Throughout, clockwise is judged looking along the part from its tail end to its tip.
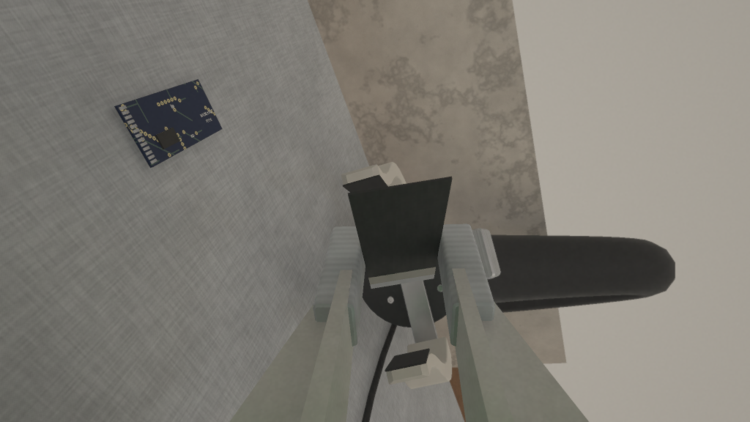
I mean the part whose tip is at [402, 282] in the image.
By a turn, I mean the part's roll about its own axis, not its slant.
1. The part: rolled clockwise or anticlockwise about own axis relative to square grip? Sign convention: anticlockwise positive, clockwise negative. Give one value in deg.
9
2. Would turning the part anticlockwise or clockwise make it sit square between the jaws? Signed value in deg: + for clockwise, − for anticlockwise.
9
